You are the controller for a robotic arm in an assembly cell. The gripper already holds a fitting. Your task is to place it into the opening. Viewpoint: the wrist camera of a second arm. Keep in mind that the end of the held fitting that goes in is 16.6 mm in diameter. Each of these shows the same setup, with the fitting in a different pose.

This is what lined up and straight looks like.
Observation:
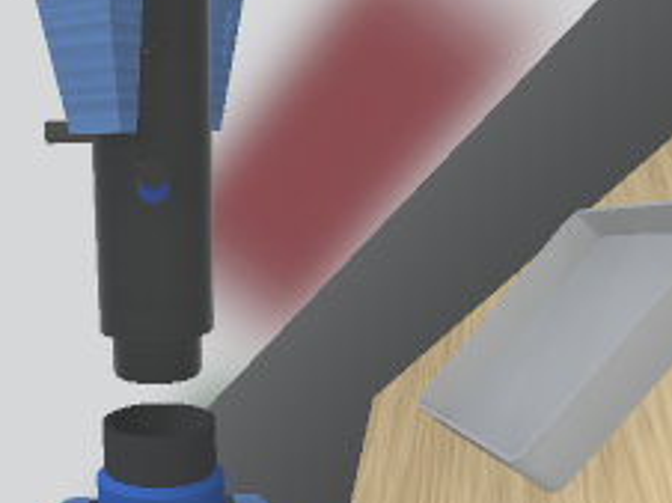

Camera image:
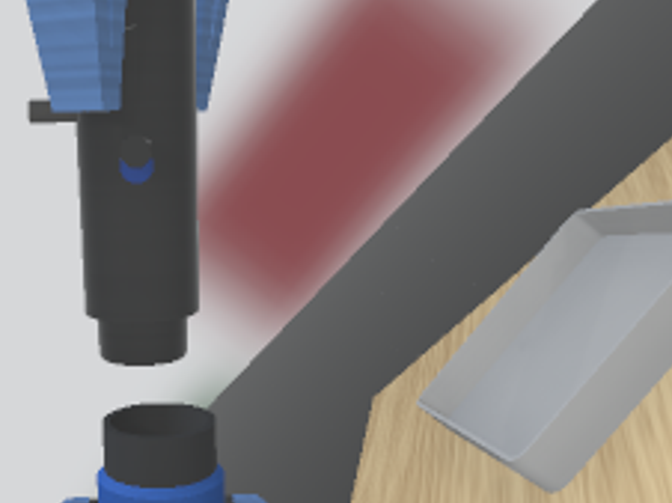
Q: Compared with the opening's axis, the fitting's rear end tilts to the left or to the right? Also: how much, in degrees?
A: 0°

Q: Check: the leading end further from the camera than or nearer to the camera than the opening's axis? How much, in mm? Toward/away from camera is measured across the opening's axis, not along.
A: 0 mm
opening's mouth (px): x=158, y=419

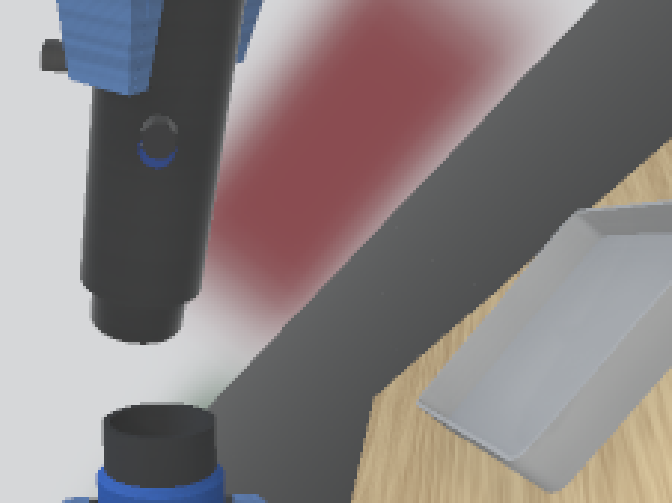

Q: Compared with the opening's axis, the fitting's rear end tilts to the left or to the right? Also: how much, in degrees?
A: right, 7°

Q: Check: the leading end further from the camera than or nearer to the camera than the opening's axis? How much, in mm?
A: nearer, 6 mm
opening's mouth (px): x=158, y=419
